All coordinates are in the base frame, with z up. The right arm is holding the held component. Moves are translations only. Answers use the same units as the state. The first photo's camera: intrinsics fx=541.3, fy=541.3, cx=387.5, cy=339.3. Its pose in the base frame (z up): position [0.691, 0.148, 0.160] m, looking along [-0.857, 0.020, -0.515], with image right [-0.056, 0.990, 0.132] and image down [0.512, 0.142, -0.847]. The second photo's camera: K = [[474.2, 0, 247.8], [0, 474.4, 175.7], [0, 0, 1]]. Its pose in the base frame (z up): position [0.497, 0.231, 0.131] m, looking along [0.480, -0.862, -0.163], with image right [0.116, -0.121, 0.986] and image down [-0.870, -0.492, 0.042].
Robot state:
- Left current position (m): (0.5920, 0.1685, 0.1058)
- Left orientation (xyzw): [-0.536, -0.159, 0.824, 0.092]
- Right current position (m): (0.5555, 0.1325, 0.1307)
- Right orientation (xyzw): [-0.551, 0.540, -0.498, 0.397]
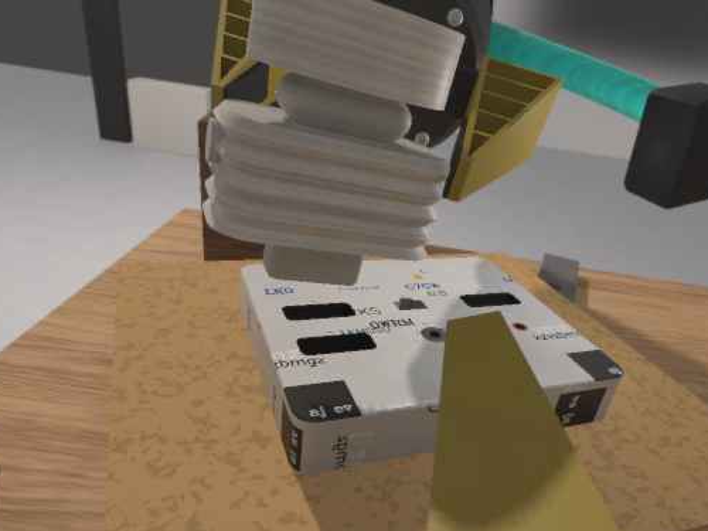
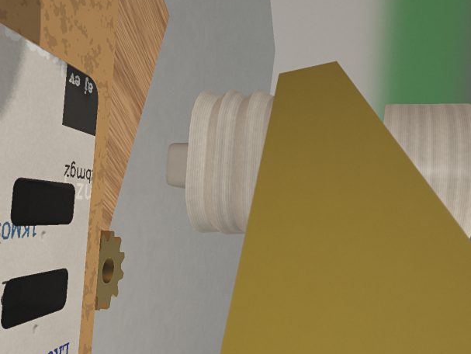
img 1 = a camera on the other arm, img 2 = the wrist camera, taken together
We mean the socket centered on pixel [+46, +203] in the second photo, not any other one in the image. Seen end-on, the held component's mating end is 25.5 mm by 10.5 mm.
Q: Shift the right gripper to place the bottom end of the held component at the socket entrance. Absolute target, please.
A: (0.5400, 0.1404, 0.1002)
